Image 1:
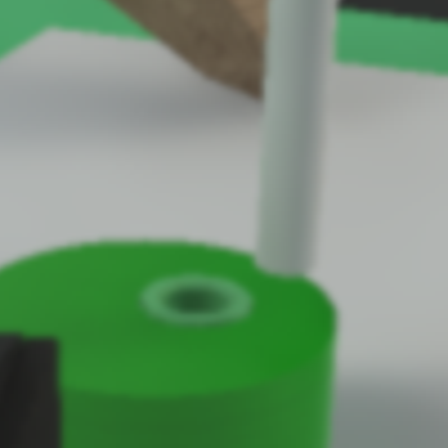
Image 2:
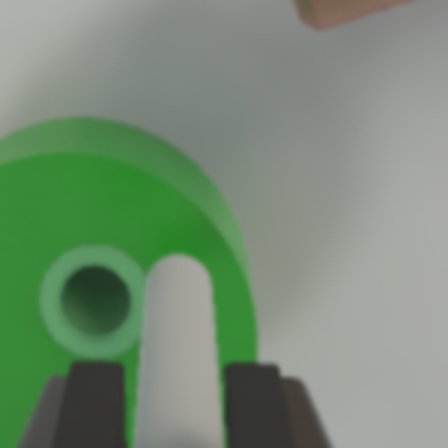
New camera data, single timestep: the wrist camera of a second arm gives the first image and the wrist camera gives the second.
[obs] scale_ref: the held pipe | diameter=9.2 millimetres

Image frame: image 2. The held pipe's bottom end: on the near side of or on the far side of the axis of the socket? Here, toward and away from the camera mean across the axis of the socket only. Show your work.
Image 2: leading end at [178, 287], socket at [95, 302]
Image 1: leading end at [286, 262], socket at [196, 297]
Let g be the gap along the axis, d the offset away from image 2's camera, and s the offset to the right in image 2
s ≈ 11.6 mm
In image 2 it looks -4.6 mm out along the axis: 0.33 g + 0.94 d - 0.08 s = -4.6
In image 1 it looks 5.5 mm out along the axis: 0.91 g - 0.3 d - 0.28 s = 5.5
Solving: g = 7.5 mm, d = -6.5 mm
Answer: near side
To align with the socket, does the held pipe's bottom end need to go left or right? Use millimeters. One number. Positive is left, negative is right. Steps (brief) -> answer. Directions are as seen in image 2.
Leading end at [178, 287], socket at [95, 302]
Gap along the axis ≈ 7.4 mm
Pushed straight in, it lands at [178, 271]
Its miss has a component of 79.3 px right
Scale that way ≈ 6.87 px/mm
Offset = 79.3 / 6.87 = 11.5 mm
Answer: +11.5
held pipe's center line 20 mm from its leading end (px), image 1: [294, 132]
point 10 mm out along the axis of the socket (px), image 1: [198, 235]
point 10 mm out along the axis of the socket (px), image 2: [90, 326]
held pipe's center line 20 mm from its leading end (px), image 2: [178, 340]
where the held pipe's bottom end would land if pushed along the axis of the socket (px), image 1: [283, 309]
